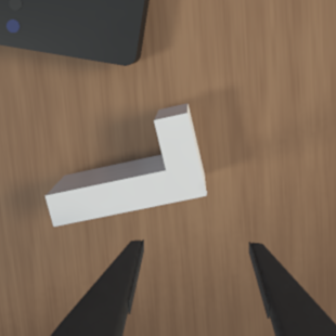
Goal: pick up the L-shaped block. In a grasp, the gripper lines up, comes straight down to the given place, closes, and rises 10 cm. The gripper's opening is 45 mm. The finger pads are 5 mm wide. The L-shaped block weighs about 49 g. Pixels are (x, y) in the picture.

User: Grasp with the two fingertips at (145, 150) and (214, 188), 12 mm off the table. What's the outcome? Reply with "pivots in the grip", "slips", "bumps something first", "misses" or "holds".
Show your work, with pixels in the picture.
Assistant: Way in: clear.
The fingers overlap it by 16 mm from their tips.
Width at the pads: 28 mm
Once gripped, the pads press on it about 20° from head-on.
Weight: about 49 g
Center of mass: (141, 172), 24 mm horizontally from the middle of where it's gripped
The pads can hold that.
Answer: holds
